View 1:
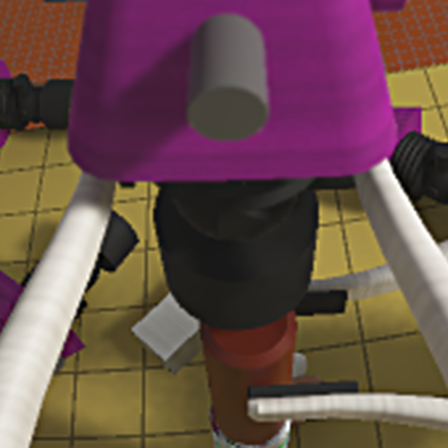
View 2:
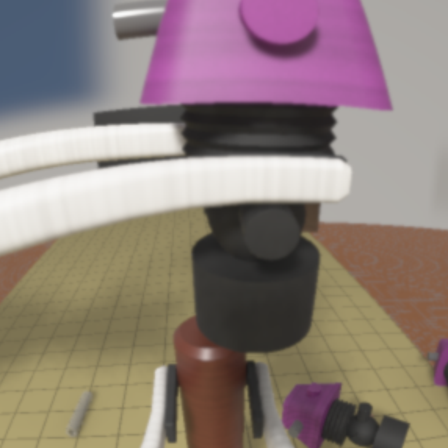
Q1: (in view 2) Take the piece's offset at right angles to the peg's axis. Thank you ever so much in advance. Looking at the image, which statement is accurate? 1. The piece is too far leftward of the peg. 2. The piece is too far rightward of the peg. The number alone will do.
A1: 2

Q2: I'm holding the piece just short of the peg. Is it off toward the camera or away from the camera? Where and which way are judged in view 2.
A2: It's off away from the camera.
